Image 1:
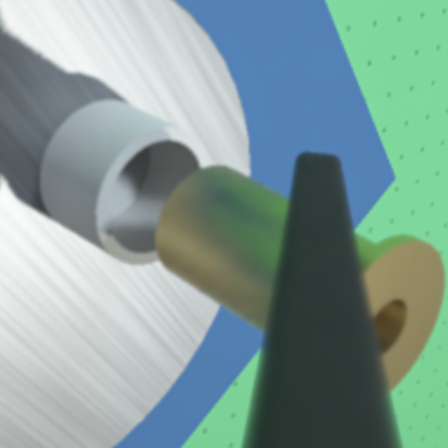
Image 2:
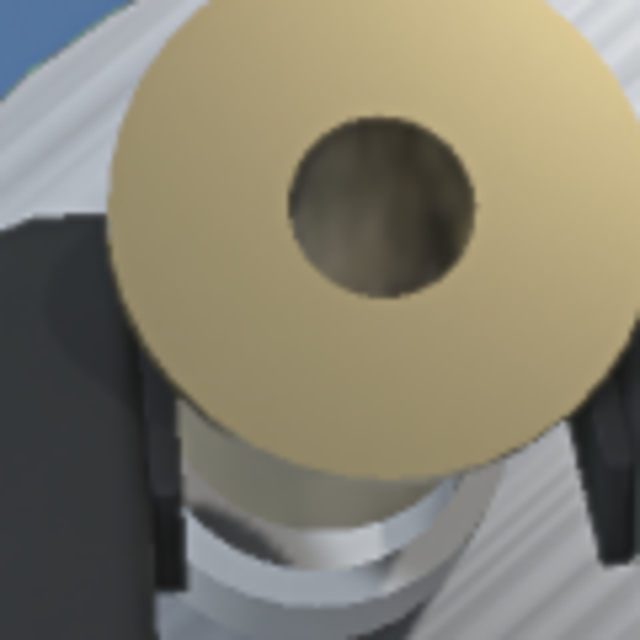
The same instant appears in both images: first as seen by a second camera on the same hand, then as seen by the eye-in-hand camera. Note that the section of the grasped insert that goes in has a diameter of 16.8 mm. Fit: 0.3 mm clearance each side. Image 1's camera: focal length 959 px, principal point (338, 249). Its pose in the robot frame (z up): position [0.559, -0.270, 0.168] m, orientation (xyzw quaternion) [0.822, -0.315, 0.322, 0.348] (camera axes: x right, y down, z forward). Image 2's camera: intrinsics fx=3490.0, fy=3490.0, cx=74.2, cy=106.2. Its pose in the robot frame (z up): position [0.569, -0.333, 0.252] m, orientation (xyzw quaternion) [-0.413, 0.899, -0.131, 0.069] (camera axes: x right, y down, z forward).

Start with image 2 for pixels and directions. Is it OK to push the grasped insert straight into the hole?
Yes. It's lined up and straight, so push it straight in.

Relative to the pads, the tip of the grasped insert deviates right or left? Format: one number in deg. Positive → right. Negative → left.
-2
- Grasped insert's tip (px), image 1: (204, 221)
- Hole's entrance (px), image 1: (157, 197)
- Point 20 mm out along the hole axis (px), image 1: (253, 248)
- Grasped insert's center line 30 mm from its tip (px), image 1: (365, 316)
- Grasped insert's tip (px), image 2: (321, 366)
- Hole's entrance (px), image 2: (313, 408)
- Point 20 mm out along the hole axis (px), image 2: (334, 320)
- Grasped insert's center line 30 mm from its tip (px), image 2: (374, 225)
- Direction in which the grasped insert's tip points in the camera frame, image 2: [-0.01, 0.27, 0.96]
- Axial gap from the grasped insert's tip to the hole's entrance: 10 mm
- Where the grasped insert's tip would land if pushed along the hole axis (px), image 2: (311, 408)
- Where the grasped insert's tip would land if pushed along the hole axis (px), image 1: (157, 196)
